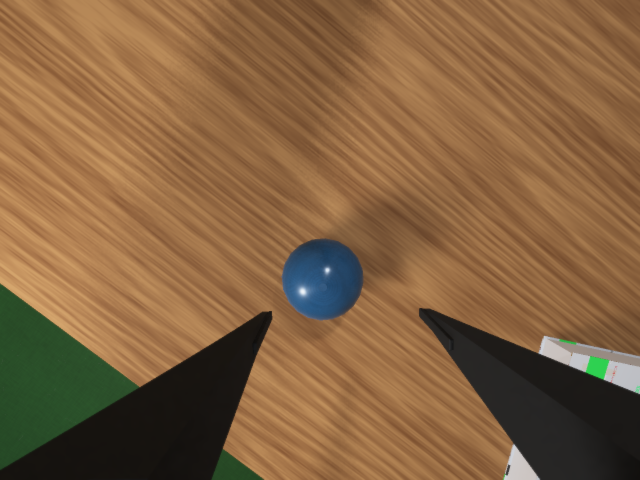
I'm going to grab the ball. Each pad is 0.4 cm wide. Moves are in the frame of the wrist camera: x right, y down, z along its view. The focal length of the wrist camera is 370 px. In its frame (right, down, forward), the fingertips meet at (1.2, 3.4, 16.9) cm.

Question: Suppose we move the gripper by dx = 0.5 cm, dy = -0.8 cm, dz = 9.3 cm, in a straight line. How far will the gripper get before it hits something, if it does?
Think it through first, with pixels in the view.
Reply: Path of the gripper's tip: (345, 313) to (343, 276)
Height above the table: 10.7 cm to 1.4 cm
After 6.4 cm, a finger hits the ball at (289, 283).
Answer: About 6.4 cm

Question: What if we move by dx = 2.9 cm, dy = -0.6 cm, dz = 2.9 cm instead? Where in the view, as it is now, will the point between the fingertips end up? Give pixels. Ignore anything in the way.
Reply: (396, 291)

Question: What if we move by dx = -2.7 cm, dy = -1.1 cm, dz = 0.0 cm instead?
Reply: (285, 290)

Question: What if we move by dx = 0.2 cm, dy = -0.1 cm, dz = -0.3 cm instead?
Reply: (351, 311)
